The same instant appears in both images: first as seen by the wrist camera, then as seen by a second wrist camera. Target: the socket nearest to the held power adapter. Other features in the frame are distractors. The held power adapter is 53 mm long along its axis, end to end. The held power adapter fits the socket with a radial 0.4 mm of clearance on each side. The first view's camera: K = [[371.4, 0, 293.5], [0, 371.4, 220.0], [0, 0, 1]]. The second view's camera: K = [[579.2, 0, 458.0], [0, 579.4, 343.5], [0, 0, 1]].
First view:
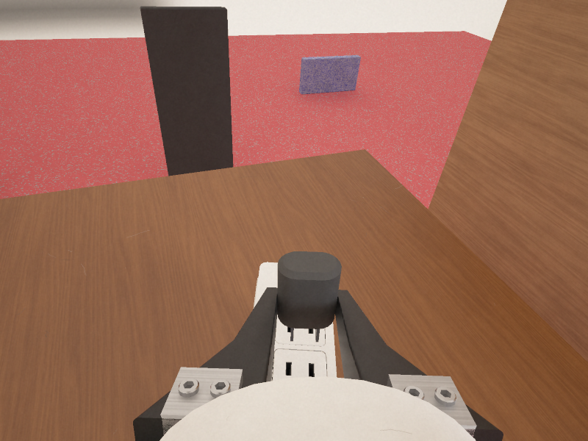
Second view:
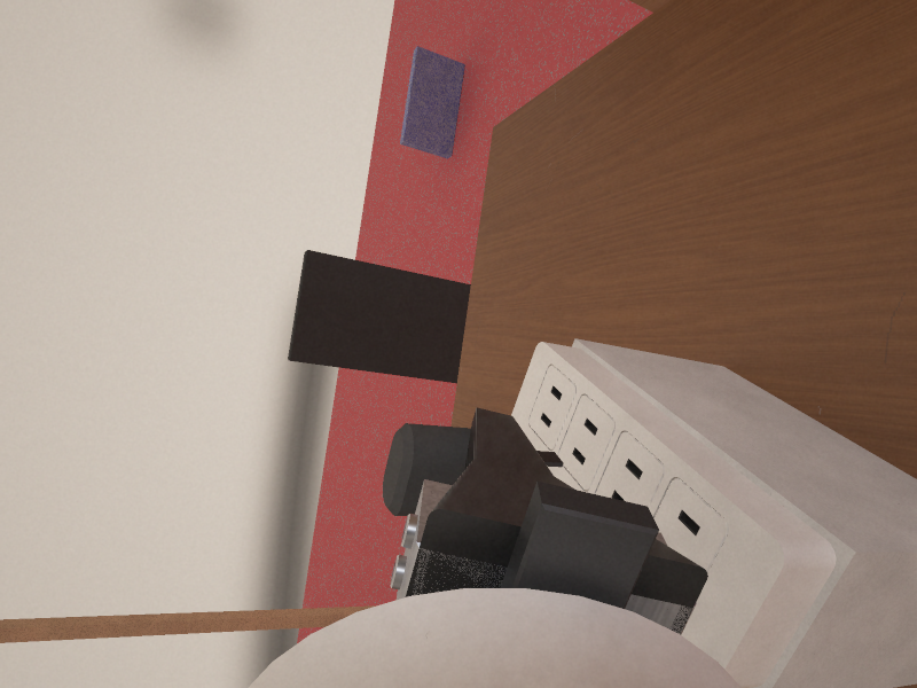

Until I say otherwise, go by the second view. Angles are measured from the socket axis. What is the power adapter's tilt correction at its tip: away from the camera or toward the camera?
The tip needs 3.1° away from the camera.
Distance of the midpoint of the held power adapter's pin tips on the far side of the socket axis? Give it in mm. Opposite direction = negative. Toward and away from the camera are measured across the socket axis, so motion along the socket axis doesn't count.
1.9
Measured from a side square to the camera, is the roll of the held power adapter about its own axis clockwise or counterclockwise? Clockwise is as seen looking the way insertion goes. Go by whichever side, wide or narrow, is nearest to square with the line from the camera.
Clockwise
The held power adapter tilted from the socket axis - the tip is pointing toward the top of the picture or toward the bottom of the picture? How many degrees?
Up, 1.0 degrees
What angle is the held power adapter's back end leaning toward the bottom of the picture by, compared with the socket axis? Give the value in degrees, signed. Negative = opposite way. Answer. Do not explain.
1.0
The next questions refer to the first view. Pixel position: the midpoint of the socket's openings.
[300, 369]
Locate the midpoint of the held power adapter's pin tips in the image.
[304, 336]
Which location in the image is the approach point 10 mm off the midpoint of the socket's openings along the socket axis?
[301, 359]
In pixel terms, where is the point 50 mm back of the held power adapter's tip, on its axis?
[309, 266]
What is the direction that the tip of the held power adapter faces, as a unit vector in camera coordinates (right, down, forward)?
[-0.03, 0.80, 0.60]
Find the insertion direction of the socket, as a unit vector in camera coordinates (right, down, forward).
[-0.07, 0.77, 0.63]
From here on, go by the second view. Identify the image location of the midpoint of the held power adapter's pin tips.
[553, 476]
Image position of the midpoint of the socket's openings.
[626, 485]
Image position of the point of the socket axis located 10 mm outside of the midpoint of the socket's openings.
[602, 483]
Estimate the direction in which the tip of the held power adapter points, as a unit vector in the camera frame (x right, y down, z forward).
[0.92, 0.12, 0.36]
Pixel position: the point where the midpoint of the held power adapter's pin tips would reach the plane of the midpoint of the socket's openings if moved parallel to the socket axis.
[622, 481]
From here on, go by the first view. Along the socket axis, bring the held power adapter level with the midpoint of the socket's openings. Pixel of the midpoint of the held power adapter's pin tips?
[299, 365]
